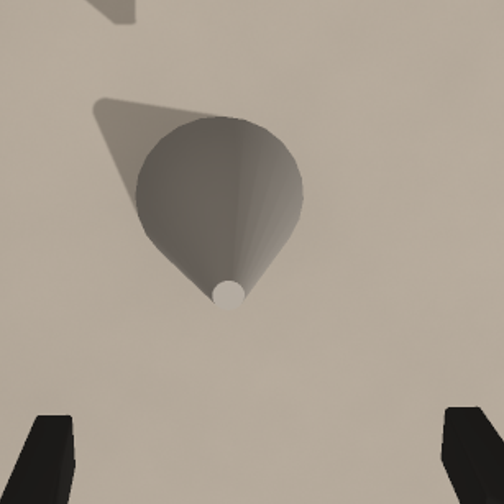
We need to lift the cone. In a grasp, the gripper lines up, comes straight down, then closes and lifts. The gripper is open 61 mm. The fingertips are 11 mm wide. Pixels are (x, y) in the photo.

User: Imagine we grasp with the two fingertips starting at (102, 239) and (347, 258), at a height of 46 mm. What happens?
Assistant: It's held firmly, and lifts cleanly.
